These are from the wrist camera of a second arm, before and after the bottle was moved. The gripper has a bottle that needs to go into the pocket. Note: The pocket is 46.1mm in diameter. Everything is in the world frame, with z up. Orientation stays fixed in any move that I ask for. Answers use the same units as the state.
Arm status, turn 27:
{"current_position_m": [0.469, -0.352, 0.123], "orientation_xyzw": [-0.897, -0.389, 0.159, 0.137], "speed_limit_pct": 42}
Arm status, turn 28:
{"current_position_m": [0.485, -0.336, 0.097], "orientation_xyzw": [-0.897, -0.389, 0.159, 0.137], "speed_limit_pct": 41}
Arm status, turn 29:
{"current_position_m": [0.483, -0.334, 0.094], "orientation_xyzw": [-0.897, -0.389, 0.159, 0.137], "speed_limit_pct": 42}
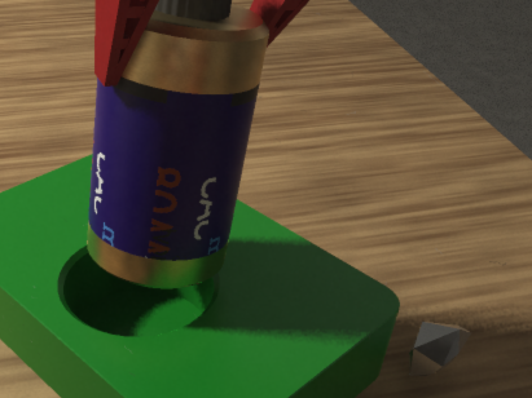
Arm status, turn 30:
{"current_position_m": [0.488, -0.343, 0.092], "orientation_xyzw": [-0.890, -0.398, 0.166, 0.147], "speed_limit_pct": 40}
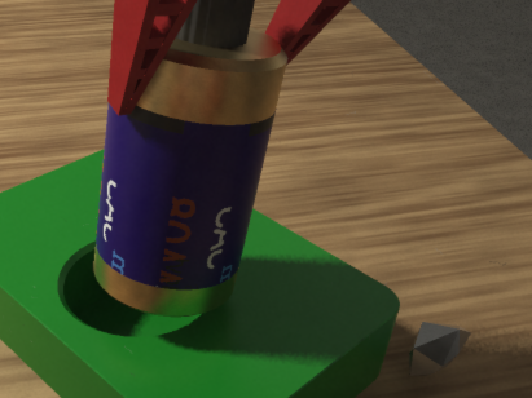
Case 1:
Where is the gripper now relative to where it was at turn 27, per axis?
[0.019, 0.009, -0.031]
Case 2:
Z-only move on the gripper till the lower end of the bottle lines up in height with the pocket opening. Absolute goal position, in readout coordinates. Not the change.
[0.488, -0.343, 0.085]
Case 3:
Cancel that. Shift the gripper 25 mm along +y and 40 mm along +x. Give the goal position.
[0.528, -0.318, 0.092]
